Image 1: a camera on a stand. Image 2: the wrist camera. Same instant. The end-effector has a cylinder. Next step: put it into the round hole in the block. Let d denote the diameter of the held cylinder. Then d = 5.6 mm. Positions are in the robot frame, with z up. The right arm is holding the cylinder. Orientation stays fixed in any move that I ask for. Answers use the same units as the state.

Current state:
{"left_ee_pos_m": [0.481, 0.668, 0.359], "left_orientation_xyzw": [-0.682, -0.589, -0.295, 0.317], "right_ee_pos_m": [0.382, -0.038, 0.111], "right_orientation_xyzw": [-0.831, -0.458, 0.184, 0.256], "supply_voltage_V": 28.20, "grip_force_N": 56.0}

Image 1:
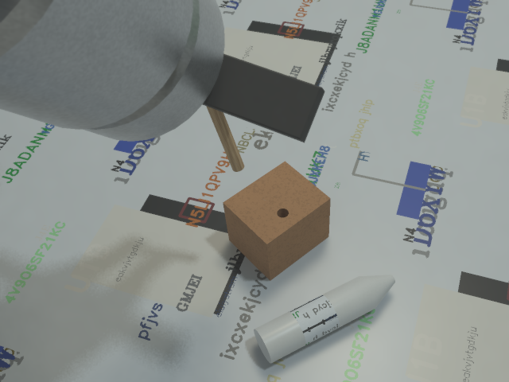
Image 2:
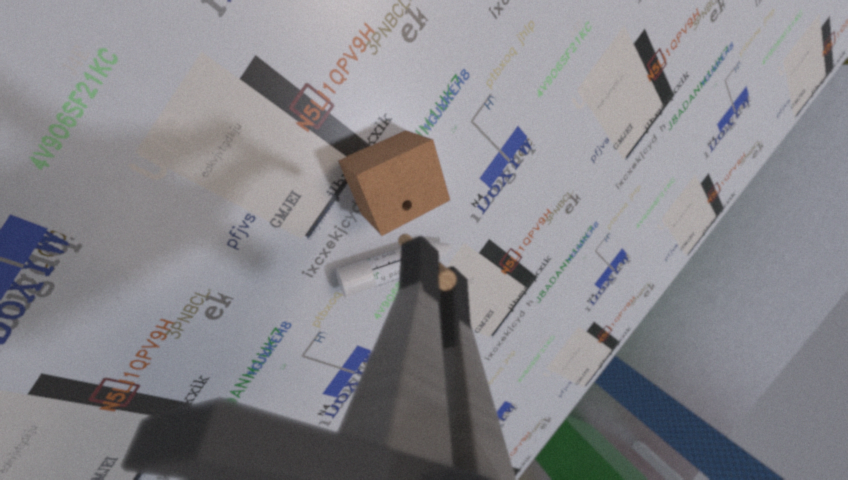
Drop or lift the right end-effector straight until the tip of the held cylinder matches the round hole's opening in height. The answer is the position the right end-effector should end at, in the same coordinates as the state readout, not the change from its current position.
[0.382, -0.038, 0.070]
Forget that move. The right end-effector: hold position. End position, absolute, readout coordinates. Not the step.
[0.382, -0.038, 0.111]
